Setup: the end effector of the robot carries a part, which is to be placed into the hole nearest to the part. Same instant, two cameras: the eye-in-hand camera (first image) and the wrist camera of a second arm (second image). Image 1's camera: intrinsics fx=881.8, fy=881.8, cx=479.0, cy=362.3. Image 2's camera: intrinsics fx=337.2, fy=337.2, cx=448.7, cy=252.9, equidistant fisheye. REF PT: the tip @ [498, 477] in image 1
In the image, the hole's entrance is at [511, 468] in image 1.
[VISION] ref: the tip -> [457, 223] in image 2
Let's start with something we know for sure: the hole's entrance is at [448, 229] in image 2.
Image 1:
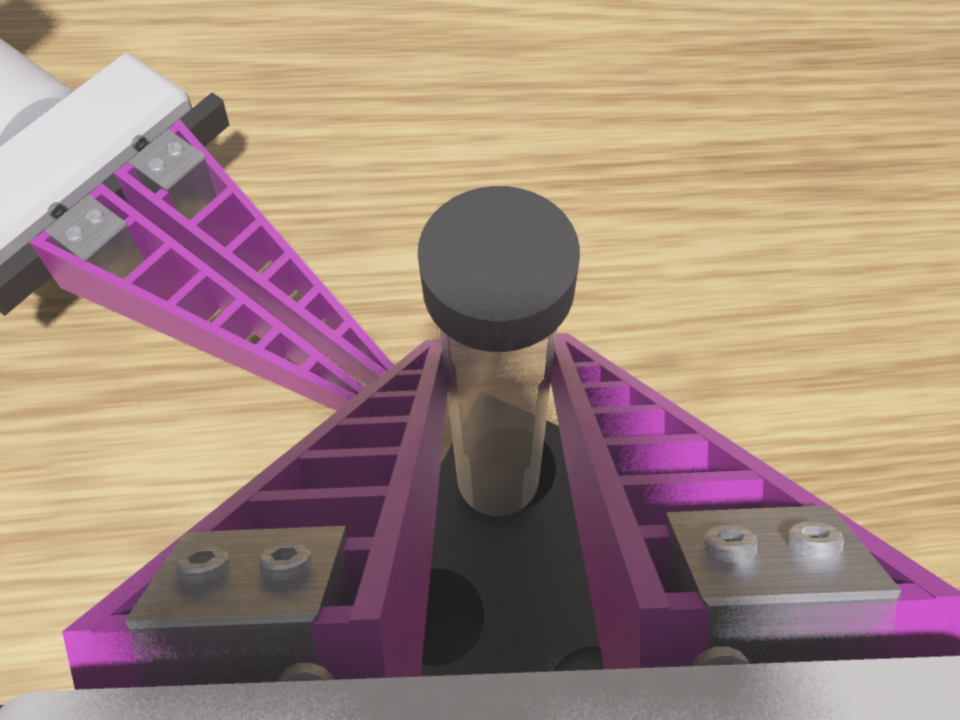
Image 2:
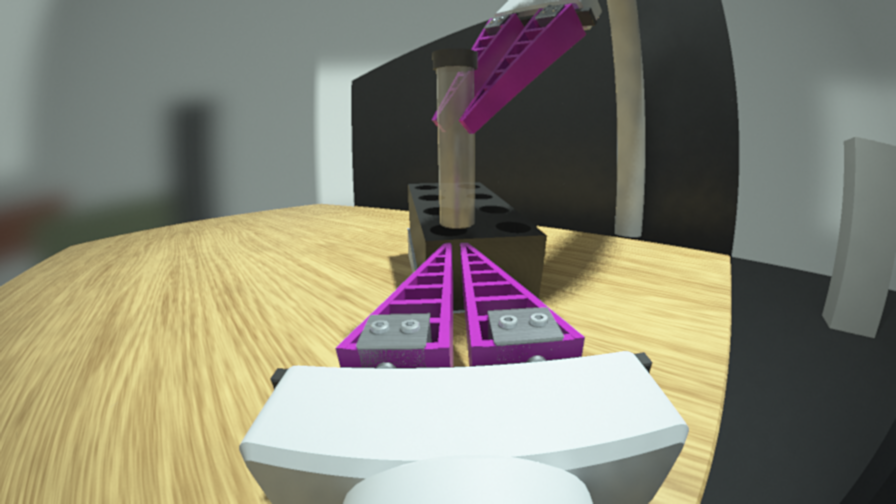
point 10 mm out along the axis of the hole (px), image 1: [511, 455]
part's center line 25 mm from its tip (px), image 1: [498, 444]
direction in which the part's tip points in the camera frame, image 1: [0.02, 0.46, 0.89]
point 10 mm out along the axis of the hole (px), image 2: [448, 215]
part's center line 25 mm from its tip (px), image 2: [456, 186]
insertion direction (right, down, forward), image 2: [-0.01, 0.92, 0.39]
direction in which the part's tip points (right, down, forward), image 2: [0.02, 0.92, 0.39]
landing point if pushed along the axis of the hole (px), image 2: [457, 230]
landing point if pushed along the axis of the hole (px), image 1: [498, 482]

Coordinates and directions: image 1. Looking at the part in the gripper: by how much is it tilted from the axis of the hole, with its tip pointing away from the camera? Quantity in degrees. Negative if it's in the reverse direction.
-1

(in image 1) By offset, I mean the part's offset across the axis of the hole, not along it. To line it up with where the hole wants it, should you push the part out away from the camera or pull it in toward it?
Push out

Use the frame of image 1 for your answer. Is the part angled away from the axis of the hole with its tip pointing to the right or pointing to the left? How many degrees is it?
1° left
